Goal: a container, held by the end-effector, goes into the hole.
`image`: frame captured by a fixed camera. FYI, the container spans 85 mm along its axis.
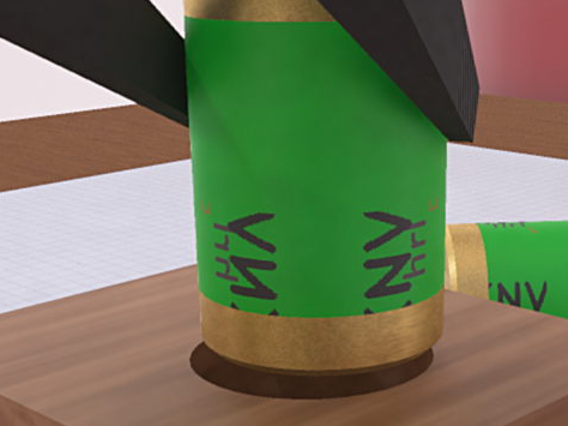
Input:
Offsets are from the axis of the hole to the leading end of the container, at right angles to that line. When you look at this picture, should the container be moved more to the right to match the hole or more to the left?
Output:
left
